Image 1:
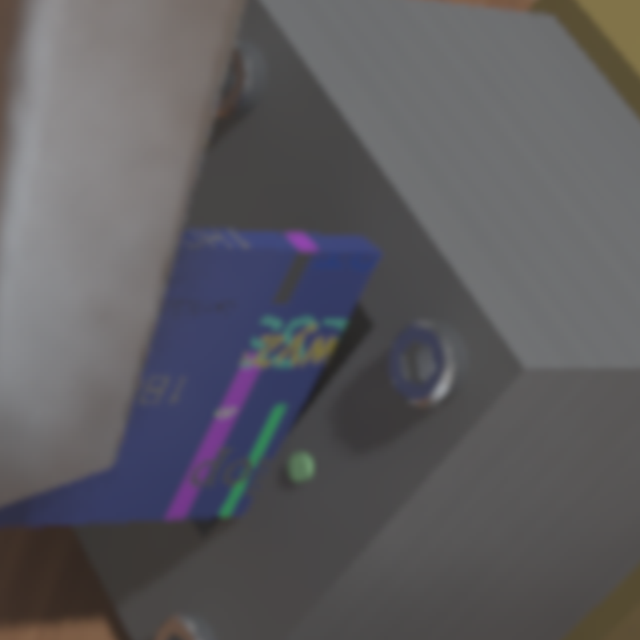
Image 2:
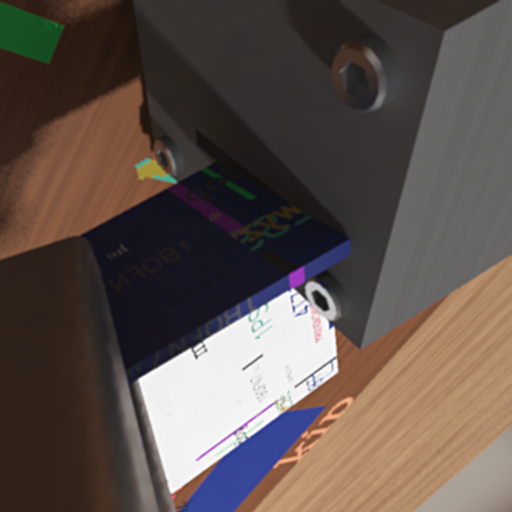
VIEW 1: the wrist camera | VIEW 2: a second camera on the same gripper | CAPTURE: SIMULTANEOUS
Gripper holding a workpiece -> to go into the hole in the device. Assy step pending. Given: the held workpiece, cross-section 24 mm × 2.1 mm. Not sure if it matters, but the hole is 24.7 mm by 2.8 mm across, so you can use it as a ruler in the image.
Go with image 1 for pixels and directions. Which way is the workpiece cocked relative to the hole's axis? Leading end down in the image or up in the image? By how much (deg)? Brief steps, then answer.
Leading end at (303, 381)
10 mm back along its center line: (200, 381)
If it were straight, that would be at (201, 382)
The difference has a component of 0.8 px up in the image
At about 14.02 px/mm, that's 0.8 / 14.02 = 0.1 mm
Its rear end leans asin(0.1 / 10) = 1° that way, so its leading end points down in the image
So: Down, 1°
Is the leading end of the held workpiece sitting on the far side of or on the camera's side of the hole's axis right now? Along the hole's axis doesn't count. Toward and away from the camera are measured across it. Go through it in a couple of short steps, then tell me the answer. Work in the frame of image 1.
Image 1: leading end at (303, 381), hole at (276, 424)
Image 2: leading end at (276, 202), hole at (254, 184)
Let g be the gap along the axis, d the offset away from image 1's camera, and s the offset downward in image 1
s ≈ -3.2 mm
In image 1 it looks -2.1 mm out along the axis: 0.73 g + 0.69 d + 0.01 s = -2.1
In image 2 it looks 3.2 mm across the axis (down is positive): -1.0 d - 0.01 s = 3.2
Solving: g = 0.2 mm, d = -3.2 mm
So: Camera's side
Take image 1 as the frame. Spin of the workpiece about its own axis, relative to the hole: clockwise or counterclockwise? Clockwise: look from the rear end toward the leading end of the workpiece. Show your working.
Across its leading end, its midline runs from (238, 506) to (375, 245)
Matched to the hole, that would run from (222, 484) to (393, 267)
So it's rolled about 11° counterclockwise
So: Counterclockwise
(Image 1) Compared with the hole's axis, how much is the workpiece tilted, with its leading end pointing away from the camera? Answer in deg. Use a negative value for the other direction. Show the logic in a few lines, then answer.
If it were straight, the workpiece would be seen about 46° from end-on
It's seen about 47° from end-on
Its rear end leans 47 - 46 = 1° away from the camera, so its leading end points towards the camera
So: -1
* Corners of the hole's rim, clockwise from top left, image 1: (356, 297), (375, 325), (203, 540), (187, 513)
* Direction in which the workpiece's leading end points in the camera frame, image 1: [0.85, -0.02, 0.53]
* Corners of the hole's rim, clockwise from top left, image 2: (195, 128), (325, 232), (323, 249), (196, 145)
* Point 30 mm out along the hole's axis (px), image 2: (42, 303)
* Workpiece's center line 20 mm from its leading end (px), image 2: (133, 282)
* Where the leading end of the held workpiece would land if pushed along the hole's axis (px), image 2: (278, 201)
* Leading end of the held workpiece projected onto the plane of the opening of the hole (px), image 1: (305, 381)
